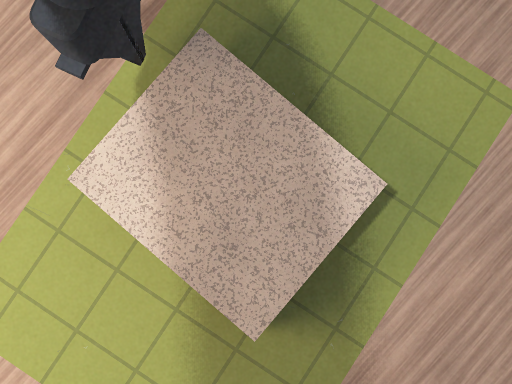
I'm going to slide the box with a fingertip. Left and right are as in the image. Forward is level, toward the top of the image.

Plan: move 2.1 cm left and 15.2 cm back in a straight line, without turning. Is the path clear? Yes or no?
No
